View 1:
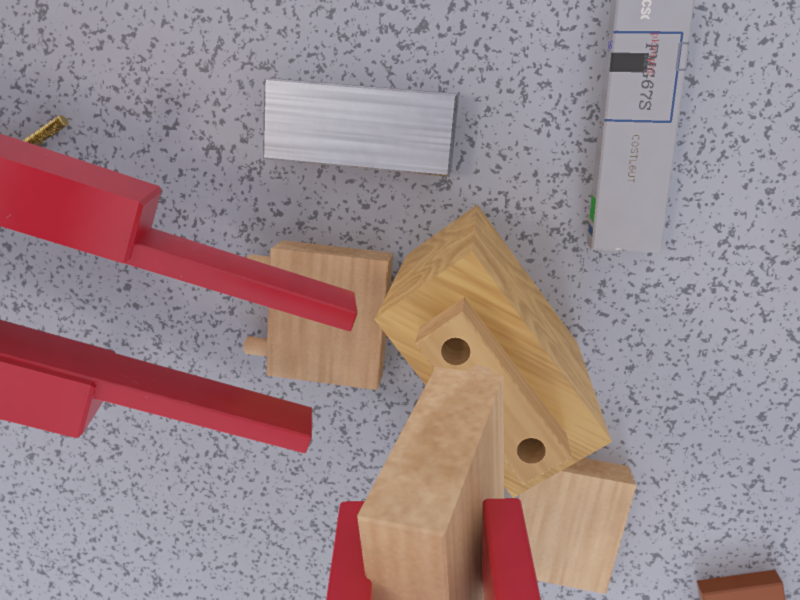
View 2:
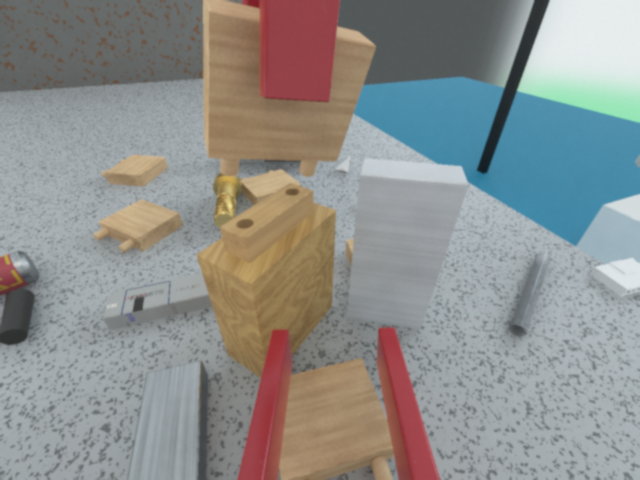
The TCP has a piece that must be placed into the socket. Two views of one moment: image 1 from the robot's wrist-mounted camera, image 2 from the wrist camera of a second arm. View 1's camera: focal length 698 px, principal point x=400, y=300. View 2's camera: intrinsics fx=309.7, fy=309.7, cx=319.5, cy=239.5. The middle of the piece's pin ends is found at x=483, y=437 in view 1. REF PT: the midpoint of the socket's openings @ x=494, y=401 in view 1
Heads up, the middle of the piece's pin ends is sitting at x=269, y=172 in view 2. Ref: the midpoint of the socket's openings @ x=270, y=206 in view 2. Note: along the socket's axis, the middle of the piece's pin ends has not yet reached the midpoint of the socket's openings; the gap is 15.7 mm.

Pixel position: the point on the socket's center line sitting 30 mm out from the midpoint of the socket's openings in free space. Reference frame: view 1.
x=494, y=471
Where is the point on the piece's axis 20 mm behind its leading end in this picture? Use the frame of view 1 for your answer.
x=458, y=506
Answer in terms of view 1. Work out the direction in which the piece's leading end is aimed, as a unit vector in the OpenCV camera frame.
[0.32, -0.45, 0.83]
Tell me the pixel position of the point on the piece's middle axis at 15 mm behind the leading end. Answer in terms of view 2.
x=276, y=135
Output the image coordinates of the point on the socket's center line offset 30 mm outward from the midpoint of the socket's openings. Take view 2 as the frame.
x=262, y=132
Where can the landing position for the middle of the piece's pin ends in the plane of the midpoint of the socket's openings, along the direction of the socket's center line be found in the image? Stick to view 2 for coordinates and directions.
x=273, y=208
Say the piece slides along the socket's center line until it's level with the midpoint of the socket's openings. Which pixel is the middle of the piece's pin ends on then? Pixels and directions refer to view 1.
x=484, y=404
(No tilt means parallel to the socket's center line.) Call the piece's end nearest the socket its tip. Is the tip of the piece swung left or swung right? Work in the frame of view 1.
It's swung right.
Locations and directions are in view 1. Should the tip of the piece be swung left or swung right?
It should be swung left.
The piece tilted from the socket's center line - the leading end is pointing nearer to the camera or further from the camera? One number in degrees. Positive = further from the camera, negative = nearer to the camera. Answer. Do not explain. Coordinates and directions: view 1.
-11
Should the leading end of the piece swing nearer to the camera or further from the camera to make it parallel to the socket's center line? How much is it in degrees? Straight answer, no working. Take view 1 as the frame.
11° further
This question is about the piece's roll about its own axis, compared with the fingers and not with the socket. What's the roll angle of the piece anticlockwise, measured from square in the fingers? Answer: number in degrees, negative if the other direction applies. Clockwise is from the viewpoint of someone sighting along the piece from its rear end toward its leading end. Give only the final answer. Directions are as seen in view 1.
+2
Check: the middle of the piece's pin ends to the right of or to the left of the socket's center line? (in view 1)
left
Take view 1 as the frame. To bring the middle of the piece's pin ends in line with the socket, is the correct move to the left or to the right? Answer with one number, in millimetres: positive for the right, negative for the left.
+2.2
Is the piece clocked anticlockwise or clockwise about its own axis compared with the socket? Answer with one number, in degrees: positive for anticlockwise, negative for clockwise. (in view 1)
-35
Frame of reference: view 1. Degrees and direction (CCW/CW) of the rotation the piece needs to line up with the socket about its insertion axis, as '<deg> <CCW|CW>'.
35 CCW
